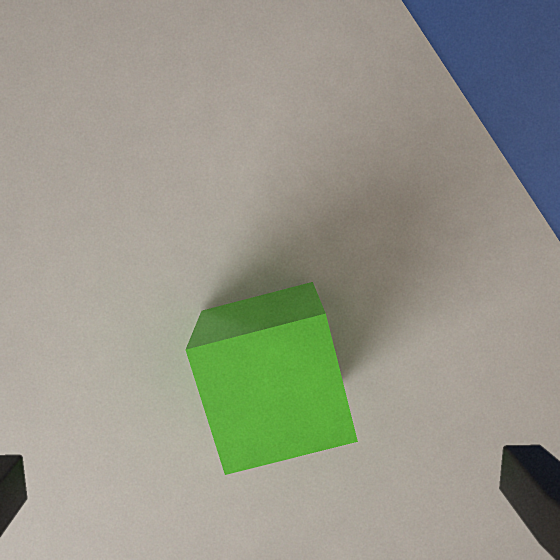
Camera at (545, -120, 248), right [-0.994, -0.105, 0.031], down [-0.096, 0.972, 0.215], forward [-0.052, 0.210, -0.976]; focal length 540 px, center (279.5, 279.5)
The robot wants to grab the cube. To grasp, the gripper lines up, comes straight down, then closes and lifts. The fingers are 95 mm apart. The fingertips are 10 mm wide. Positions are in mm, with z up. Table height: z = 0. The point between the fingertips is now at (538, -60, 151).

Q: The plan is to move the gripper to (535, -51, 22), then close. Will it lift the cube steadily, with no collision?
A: Yes

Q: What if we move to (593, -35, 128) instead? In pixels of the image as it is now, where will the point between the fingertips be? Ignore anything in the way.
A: (32, 494)

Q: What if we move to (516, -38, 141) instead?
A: (353, 541)

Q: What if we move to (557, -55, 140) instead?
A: (180, 459)

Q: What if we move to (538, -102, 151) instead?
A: (288, 269)

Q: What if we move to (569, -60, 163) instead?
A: (89, 499)

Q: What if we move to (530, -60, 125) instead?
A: (297, 416)
